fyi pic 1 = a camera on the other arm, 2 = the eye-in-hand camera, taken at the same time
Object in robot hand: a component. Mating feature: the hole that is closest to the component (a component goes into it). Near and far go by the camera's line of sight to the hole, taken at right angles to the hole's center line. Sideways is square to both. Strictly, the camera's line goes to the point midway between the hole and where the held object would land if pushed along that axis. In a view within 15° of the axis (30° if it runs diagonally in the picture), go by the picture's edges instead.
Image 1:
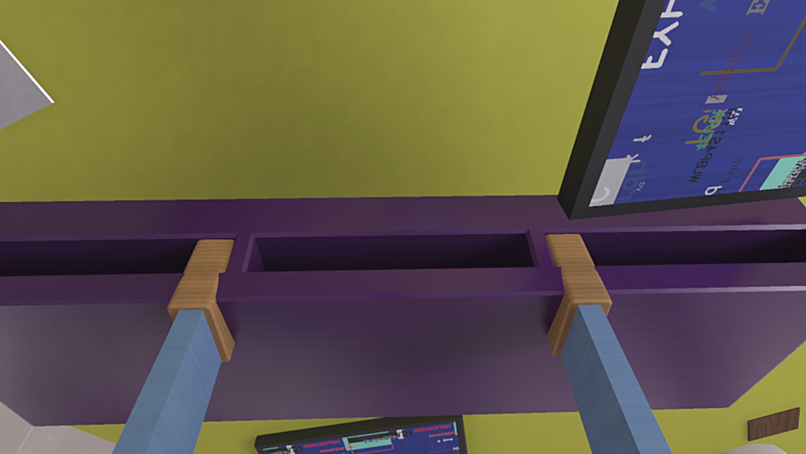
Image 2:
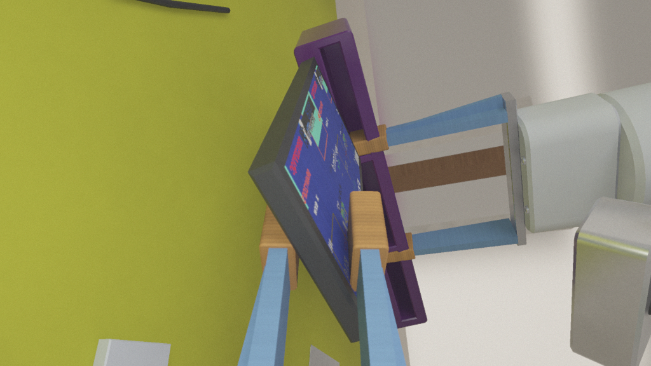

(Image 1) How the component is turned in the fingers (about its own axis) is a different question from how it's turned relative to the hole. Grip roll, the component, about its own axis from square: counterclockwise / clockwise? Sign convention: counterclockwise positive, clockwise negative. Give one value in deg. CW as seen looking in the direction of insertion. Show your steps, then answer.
Across its leading end, its midline runs from (678, 194) to (690, 208)
Square in the fingers, that would run from (683, 194) to (685, 207)
So it's rolled about 25° counterclockwise
Answer: +25
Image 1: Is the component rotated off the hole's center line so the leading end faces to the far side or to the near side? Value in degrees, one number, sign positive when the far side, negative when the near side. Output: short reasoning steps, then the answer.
Leading end at (684, 201)
30 mm back along its center line: (746, 88)
If it were straight, that would be at (748, 91)
The difference has a component of 2.6 px to the far side
At about 2.37 px/mm, that's 2.6 / 2.37 = 1.1 mm
Its back end leans asin(1.1 / 30) = 2° that way, so its leading end points to the near side
Answer: -2
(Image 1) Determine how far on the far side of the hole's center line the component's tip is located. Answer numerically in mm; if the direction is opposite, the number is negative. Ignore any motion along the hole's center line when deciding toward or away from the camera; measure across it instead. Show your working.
Image 1: leading end at (684, 201), hole at (686, 244)
Image 2: leading end at (332, 113), hole at (346, 105)
Let g be the gap along the axis, d the offset away from image 1's camera, and s the offset to the right in image 1
s ≈ -5.4 mm
In image 1 it looks 9.0 mm out along the axis: 0.77 g + 0.64 d + 0.02 s = 9.0
In image 2 it looks -8.0 mm across the axis (right is positive): -0.83 d + 0.56 s = -8.0
Solving: g = 6.8 mm, d = 6.0 mm
Answer: +6.0
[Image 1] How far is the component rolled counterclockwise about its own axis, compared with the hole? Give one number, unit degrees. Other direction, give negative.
+7
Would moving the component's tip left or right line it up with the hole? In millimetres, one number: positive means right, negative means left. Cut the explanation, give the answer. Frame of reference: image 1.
+5.4
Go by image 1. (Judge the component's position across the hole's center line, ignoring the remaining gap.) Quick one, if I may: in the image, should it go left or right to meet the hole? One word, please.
right
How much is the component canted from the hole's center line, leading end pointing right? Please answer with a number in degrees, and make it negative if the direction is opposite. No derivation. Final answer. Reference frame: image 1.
+1
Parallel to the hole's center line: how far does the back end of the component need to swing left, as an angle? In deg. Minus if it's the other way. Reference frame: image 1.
-1
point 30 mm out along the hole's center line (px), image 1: (751, 144)
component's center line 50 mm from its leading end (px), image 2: (329, 149)
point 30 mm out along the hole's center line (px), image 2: (348, 123)
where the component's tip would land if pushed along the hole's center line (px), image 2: (332, 109)
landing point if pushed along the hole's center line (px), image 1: (672, 220)
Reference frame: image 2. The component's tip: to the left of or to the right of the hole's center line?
left
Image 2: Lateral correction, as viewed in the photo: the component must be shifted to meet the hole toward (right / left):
Right
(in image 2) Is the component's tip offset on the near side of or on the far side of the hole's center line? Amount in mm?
far side, 1.6 mm
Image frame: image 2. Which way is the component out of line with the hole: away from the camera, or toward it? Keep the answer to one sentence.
It is out of line away from the camera.
